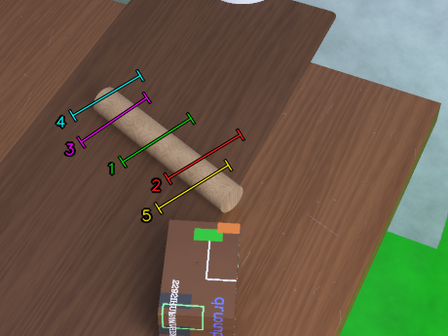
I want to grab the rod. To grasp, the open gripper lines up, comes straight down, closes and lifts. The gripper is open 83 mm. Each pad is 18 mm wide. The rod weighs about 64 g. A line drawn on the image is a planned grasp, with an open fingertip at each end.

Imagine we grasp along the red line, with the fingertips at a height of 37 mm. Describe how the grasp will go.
The fingers miss it, and close on air.
